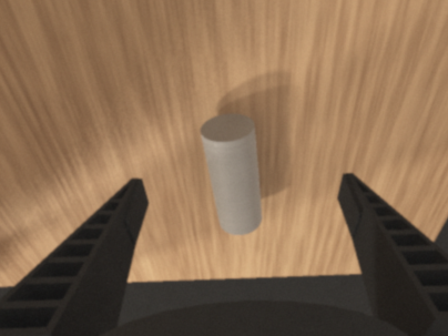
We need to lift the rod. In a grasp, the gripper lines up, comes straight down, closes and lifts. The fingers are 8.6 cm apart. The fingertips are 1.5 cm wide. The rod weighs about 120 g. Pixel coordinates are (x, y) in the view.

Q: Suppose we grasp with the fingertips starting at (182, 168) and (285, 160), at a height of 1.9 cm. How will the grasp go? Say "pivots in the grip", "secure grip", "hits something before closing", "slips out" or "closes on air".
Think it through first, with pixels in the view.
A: Way in: clear.
The fingers overlap it by 2.2 cm from their tips.
Width at the pads: 4.0 cm
Once gripped, the pads press on it head-on.
Weight: about 120 g
Center of mass: (234, 178), 1.4 cm horizontally from the middle of where it's gripped
The pads can hold that.
Answer: secure grip
